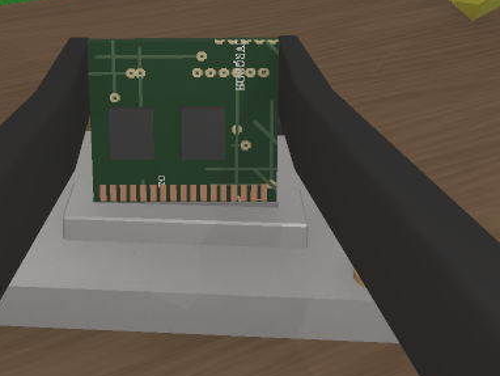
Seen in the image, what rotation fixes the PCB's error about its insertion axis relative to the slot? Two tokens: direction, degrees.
clockwise 2.5

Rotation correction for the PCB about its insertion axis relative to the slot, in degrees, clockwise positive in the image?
+2.5

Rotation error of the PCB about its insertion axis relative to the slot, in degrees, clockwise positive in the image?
-2.5
